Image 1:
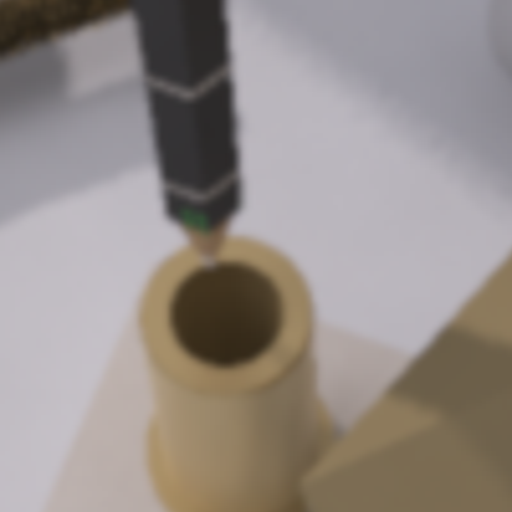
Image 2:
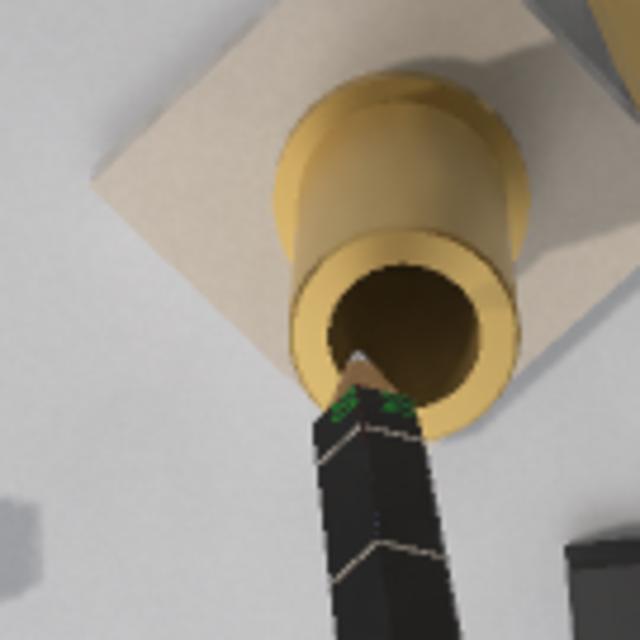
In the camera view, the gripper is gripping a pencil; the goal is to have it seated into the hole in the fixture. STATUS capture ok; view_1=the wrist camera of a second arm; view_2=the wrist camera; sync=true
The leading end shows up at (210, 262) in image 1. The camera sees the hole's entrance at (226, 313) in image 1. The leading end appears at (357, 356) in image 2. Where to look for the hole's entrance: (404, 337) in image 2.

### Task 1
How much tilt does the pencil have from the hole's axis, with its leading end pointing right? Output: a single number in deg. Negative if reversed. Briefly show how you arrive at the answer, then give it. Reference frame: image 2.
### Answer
Leading end at (357, 356)
30 mm back along its center line: (383, 526)
If it were straight, that would be at (354, 517)
The difference has a component of 28.4 px right
At about 15.57 px/mm, that's 28.4 / 15.57 = 1.8 mm
Its rear end leans asin(1.8 / 30) = 3° that way, so its leading end points left
Answer: -3
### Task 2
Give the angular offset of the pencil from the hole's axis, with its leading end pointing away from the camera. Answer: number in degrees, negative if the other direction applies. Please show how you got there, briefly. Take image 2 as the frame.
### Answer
Leading end at (357, 356)
30 mm back along its center line: (383, 526)
If it were straight, that would be at (354, 517)
The difference has a component of 9.2 px away from the camera
At about 14.31 px/mm, that's 9.2 / 14.31 = 0.6 mm
Its rear end leans asin(0.6 / 30) = 1° that way, so its leading end points toward the camera
Answer: -1
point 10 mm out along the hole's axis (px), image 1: (221, 265)
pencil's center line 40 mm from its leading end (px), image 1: (185, 53)
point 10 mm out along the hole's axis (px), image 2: (405, 385)
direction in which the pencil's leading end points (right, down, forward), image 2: [-0.12, -0.45, 0.89]
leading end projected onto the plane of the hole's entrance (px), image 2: (357, 336)
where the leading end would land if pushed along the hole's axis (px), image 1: (212, 283)
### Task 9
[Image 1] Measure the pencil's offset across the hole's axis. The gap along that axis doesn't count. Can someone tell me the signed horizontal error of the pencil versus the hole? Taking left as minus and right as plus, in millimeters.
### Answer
-1.0 mm
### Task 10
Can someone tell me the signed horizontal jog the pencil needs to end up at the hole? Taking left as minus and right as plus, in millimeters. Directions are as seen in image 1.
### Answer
+1.0 mm
